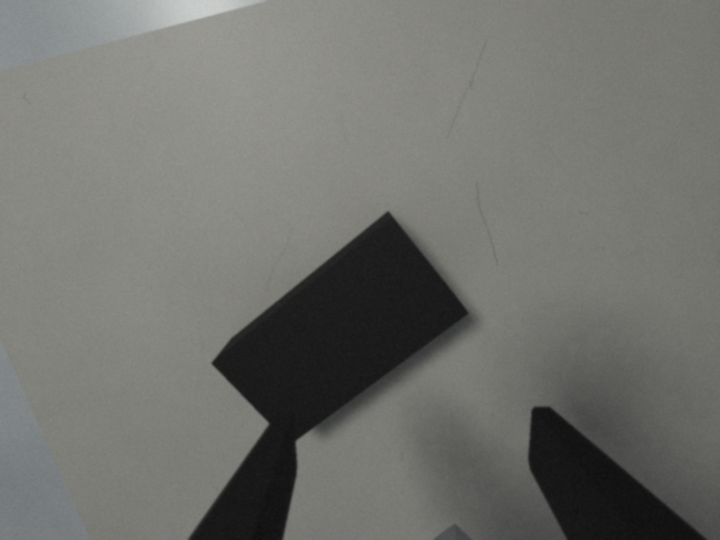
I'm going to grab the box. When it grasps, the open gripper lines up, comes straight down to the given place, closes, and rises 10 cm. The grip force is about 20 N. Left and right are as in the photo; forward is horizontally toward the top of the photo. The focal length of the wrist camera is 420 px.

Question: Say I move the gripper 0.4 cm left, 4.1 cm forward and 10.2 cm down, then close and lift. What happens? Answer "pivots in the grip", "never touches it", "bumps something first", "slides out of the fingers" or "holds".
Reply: slides out of the fingers

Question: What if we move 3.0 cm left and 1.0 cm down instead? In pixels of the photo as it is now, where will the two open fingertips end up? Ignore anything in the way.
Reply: (194, 415) and (406, 411)

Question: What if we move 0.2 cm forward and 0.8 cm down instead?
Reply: (300, 414) and (518, 410)
